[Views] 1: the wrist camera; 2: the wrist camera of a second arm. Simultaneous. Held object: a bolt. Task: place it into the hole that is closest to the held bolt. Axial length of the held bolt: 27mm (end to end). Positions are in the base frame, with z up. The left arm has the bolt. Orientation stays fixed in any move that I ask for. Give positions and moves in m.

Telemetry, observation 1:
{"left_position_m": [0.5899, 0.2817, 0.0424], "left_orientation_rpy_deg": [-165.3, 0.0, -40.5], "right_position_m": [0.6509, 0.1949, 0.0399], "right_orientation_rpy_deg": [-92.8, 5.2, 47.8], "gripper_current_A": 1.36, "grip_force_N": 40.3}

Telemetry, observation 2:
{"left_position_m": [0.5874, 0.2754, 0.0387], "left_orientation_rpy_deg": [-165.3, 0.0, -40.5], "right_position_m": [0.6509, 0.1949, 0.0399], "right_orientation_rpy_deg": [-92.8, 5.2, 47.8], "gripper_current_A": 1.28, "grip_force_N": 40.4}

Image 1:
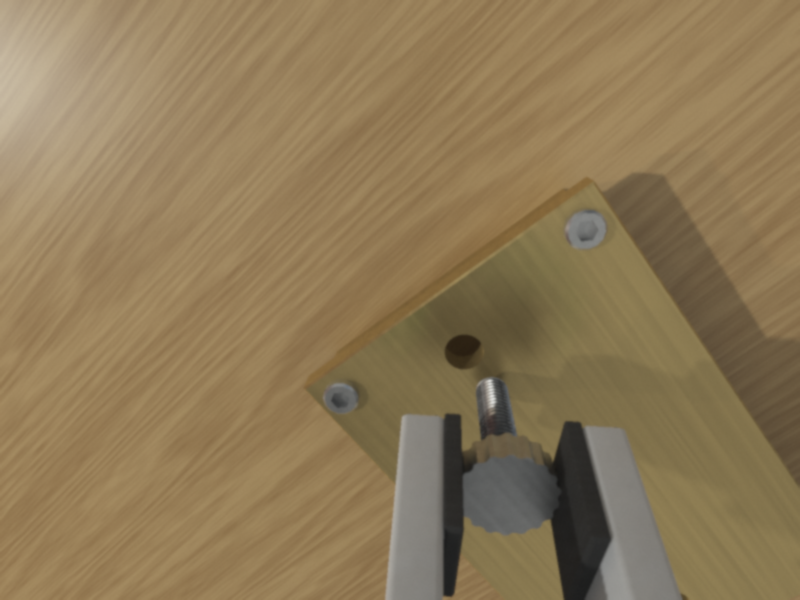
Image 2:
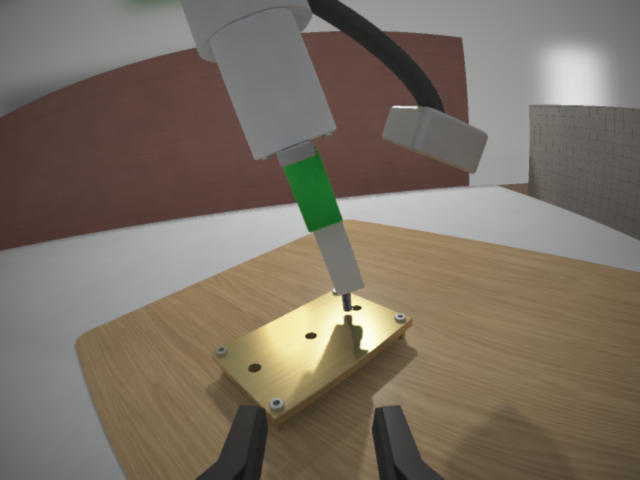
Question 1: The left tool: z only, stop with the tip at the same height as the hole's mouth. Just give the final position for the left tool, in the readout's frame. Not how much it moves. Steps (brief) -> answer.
Now at [0.5874, 0.2754, 0.0387]
Move by [0.0000, 0.0000, -0.0028]
x: 0.5874 + 0.0000 = 0.5874
y: 0.2754 + 0.0000 = 0.2754
z: 0.0387 - 0.0028 = 0.0359
Answer: [0.5874, 0.2754, 0.0359]
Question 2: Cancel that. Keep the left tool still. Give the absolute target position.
[0.5874, 0.2754, 0.0387]
